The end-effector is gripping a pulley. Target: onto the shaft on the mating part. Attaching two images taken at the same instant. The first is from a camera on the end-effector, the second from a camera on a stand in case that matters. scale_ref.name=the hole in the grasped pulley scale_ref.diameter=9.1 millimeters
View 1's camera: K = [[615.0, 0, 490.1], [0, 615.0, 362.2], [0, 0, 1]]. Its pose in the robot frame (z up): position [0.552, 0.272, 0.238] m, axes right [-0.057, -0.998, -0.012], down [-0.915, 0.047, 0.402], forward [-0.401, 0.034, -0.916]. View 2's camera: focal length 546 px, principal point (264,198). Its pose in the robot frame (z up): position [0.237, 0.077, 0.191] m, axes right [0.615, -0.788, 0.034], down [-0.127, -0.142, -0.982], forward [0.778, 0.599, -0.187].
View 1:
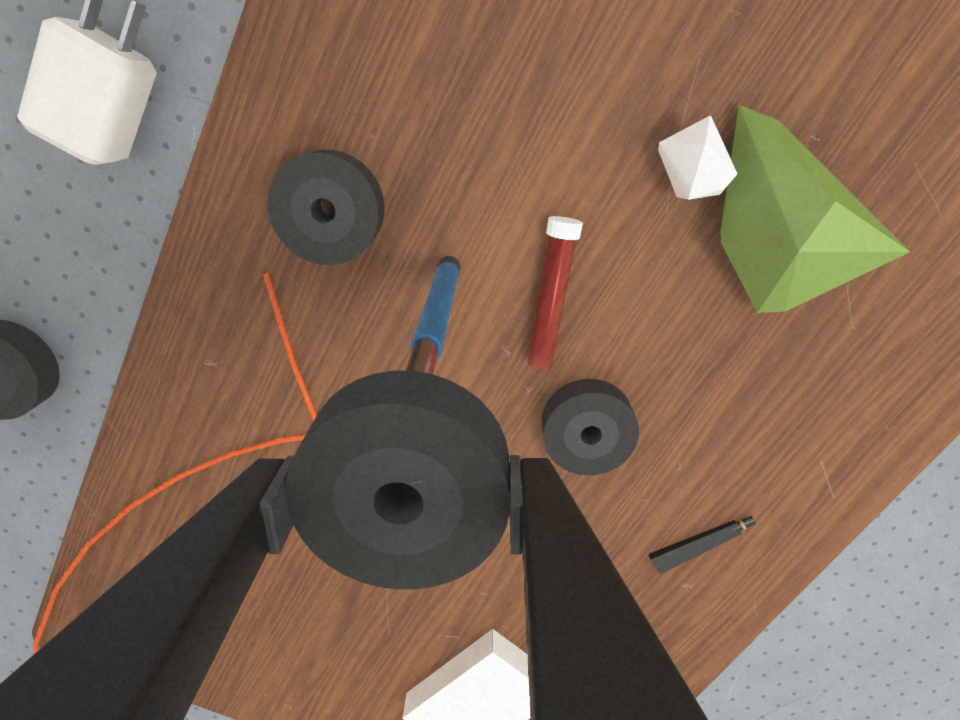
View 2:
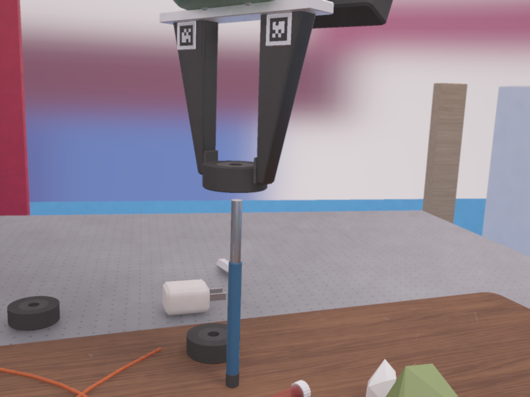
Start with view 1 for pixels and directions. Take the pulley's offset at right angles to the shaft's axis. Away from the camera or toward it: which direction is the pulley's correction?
Toward the camera.
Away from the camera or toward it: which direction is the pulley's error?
Away from the camera.
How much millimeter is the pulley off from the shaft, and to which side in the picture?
2.7 mm to the right
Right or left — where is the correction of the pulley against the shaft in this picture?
Left
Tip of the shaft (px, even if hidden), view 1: (405,422)
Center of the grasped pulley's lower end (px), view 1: (409,459)
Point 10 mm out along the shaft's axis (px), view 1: (398,447)
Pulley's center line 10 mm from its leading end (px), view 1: (401,489)
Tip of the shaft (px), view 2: (236,200)
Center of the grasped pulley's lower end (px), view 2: (235,187)
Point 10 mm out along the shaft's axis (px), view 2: (237,184)
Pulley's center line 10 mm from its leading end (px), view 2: (235,171)
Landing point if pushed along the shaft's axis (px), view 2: (234,201)
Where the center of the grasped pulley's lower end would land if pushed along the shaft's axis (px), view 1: (414,437)
